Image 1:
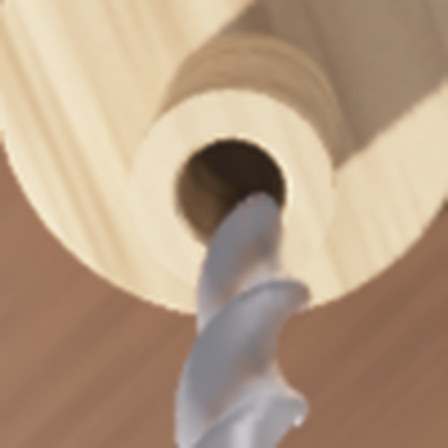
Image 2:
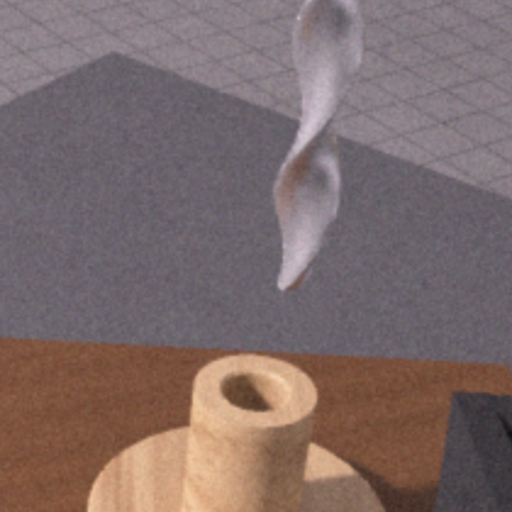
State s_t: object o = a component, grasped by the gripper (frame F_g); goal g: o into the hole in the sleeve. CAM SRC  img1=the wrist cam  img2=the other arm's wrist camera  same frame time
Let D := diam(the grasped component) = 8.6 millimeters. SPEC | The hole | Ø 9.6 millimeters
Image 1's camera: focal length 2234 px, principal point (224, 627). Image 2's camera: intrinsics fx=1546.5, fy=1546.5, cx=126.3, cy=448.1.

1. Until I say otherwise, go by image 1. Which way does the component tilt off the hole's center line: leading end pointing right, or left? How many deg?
left, 1°
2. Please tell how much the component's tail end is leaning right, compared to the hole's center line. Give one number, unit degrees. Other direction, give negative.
1
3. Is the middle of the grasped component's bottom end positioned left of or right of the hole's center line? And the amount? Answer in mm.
right, 3.2 mm
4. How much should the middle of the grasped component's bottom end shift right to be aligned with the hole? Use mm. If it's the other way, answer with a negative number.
-3.2
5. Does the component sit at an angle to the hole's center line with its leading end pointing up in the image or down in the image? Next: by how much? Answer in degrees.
up, 3°
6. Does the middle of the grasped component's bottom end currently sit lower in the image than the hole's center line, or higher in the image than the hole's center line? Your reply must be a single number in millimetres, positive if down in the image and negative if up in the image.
-0.9
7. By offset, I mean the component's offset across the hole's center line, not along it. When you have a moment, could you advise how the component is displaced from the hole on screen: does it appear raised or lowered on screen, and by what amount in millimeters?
Raised, 0.9 mm
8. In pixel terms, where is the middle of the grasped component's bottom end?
(259, 246)
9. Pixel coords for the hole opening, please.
(232, 194)
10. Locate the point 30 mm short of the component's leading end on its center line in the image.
(244, 391)
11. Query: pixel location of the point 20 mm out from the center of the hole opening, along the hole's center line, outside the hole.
(218, 257)
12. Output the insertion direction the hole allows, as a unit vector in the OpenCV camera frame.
[0.06, -0.42, 0.91]
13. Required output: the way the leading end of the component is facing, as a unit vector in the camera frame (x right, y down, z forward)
[0.05, -0.47, 0.88]
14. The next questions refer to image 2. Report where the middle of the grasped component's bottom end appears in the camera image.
(295, 274)
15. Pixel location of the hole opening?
(255, 390)
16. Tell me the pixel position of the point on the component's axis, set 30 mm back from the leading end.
(323, 72)
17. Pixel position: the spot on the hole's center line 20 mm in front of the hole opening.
(270, 270)
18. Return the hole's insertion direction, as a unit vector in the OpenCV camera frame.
[-0.05, 0.79, 0.61]
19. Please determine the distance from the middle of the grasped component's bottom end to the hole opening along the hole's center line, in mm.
19.9 mm
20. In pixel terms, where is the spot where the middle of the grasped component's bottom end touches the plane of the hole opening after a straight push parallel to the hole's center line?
(278, 392)
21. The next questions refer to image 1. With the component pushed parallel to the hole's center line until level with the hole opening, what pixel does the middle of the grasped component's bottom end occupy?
(269, 184)
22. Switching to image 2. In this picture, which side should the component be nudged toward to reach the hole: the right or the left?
It should be nudged toward the left.
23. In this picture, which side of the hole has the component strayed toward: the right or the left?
It has strayed toward the right.
